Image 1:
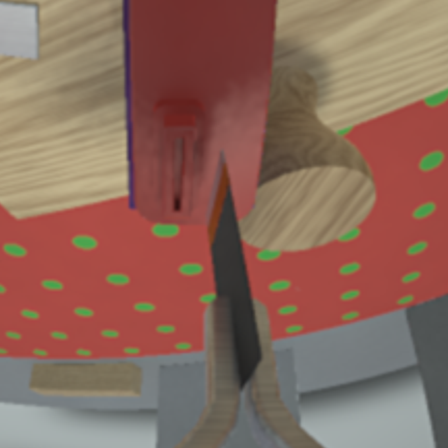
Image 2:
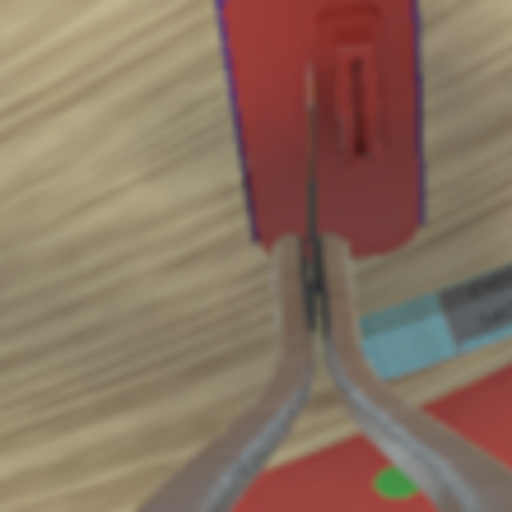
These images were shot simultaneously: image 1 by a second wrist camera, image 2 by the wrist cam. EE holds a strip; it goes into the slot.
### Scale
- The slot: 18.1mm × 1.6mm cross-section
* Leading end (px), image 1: (214, 184)
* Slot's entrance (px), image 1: (178, 177)
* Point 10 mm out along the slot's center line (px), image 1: (179, 210)
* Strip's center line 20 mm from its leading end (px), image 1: (226, 262)
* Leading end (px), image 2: (309, 110)
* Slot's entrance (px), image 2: (358, 110)
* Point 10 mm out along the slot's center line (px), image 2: (364, 155)
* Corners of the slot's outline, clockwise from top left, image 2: (349, 60), (360, 59), (367, 156), (356, 157)
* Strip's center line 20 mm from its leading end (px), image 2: (311, 201)
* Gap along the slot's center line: 0.6 mm
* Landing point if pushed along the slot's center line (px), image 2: (309, 108)
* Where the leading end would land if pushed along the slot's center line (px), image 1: (214, 182)
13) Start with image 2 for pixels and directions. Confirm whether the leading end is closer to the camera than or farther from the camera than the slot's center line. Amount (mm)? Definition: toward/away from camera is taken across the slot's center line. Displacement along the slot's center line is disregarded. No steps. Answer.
1.5 mm closer
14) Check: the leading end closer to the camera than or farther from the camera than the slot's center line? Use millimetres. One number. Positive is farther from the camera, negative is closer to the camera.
-1.5
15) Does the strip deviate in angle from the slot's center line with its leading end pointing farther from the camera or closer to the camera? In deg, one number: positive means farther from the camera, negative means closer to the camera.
3
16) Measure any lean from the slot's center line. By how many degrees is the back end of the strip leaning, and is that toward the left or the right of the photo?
2°, toward the left.
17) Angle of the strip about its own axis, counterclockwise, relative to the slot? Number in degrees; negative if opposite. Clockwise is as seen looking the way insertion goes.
-6
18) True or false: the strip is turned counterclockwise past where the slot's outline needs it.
False
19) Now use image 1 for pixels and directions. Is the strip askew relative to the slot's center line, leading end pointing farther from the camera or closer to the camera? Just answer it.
Closer
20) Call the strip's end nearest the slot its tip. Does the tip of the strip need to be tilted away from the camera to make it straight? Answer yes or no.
yes
